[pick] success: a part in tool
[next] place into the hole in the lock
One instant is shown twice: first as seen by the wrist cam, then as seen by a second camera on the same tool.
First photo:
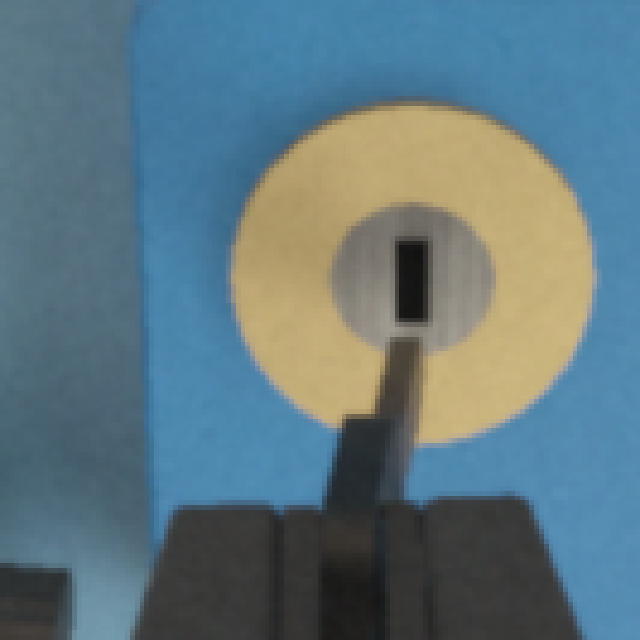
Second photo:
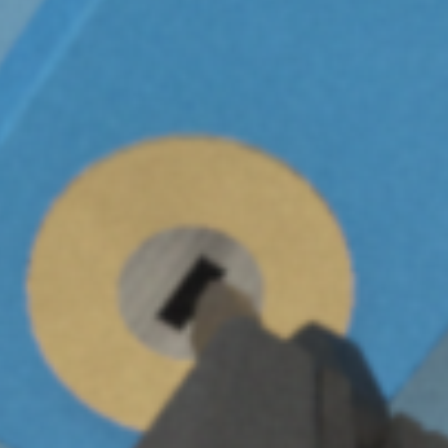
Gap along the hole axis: 6.8 mm
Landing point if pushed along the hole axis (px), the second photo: (214, 264)
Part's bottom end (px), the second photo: (216, 296)
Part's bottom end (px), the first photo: (410, 358)

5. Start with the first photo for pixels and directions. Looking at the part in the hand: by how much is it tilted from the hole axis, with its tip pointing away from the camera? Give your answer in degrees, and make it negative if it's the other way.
-4

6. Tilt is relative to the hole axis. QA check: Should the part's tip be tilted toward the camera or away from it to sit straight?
The tip should be tilted 4° away from the camera.

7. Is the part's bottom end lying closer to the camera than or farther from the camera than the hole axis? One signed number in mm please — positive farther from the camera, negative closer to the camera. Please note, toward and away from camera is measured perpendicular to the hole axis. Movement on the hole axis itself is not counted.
3.3
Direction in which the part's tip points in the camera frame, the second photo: [-0.18, -0.46, 0.87]
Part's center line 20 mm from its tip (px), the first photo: (381, 496)
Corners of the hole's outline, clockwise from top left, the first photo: (394, 237), (431, 237), (430, 324), (393, 324)

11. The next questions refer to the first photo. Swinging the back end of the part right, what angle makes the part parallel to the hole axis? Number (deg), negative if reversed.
5
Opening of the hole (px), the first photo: (412, 281)
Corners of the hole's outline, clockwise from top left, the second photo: (200, 253), (228, 270), (181, 333), (153, 316)
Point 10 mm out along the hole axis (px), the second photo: (193, 342)
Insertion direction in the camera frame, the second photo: [-0.07, -0.47, 0.88]
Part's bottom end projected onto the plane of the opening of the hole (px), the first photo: (410, 321)
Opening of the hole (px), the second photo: (190, 293)
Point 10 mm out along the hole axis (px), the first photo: (412, 333)
